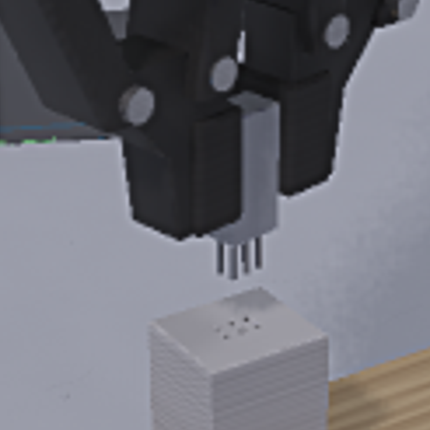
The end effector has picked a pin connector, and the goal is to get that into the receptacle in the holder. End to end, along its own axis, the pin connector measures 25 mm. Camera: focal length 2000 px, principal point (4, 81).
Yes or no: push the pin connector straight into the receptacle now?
No. Turn the pin connector 14° clockwise, as seen from its back end. Then push it straight in.
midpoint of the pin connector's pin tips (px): (239, 270)
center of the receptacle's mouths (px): (237, 326)
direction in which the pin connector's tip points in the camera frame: [0.03, 0.93, 0.38]
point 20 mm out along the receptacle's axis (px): (236, 201)
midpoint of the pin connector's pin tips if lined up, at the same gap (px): (237, 268)
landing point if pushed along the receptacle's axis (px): (239, 328)
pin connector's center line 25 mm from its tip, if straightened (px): (238, 107)
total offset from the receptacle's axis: 0.0006 m
